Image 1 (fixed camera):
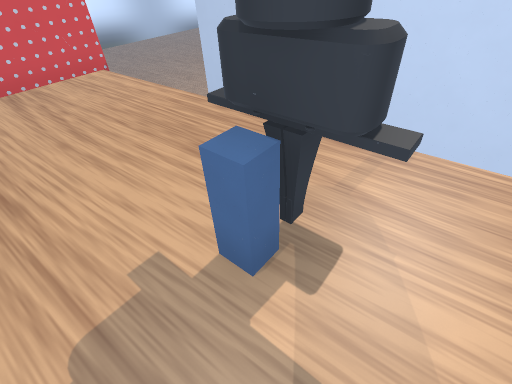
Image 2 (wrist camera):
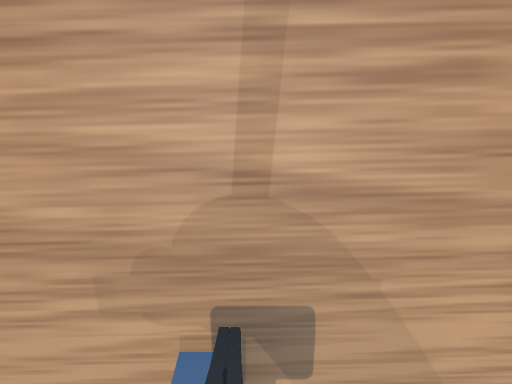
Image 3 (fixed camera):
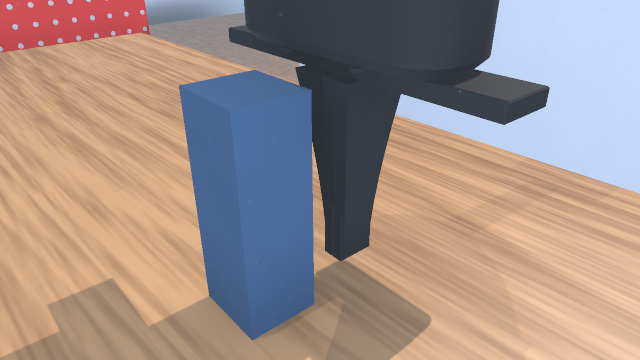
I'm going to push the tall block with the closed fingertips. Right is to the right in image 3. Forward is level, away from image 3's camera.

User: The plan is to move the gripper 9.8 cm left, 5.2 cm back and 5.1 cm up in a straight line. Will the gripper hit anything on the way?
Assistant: Yes.
